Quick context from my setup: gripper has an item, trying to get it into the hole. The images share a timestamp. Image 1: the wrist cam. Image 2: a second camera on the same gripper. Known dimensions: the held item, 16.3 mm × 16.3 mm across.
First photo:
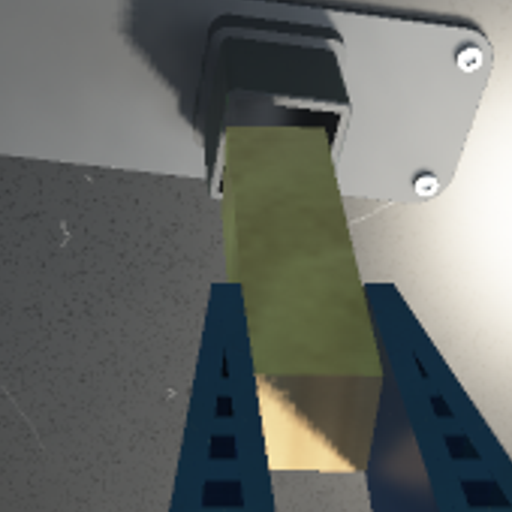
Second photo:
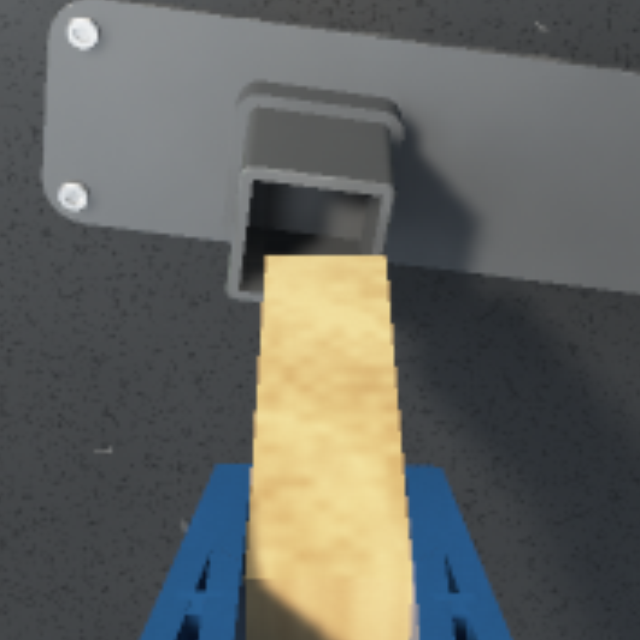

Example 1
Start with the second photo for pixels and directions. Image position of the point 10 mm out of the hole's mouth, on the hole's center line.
(307, 278)
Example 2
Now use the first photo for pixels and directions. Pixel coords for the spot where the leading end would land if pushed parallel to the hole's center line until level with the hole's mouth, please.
(265, 136)
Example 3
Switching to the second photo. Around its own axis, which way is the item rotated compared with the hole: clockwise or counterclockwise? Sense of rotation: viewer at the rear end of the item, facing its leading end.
counterclockwise
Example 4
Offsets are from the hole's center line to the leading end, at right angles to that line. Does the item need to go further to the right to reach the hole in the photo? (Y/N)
N
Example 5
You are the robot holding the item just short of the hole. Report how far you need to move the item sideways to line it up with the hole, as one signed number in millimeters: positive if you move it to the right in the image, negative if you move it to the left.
-2.5 mm
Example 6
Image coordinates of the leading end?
(325, 306)
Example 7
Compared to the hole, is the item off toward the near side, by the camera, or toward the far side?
Toward the far side, 3.3 mm.
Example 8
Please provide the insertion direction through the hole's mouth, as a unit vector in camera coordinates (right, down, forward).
[0.00, -0.51, 0.86]
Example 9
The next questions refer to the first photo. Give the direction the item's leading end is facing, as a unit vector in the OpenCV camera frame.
[0.01, -0.64, 0.77]
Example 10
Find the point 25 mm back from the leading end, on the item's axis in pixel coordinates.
(284, 253)
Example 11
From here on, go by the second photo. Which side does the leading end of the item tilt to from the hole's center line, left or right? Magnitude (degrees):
1° left
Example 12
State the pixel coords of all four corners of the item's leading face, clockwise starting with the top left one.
(266, 255), (385, 256), (382, 355), (267, 354)
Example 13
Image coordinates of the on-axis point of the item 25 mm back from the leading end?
(326, 411)
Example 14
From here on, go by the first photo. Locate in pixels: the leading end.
(271, 170)
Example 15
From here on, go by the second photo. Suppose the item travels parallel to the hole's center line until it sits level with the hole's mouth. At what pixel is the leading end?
(325, 264)
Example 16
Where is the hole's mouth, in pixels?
(309, 244)
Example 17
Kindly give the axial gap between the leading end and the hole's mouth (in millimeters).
11.8
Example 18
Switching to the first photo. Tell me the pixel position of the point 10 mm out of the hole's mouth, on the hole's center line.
(283, 182)
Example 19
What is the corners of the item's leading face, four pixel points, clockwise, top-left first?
(226, 126), (324, 127), (315, 212), (221, 211)
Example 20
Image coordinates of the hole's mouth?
(278, 153)
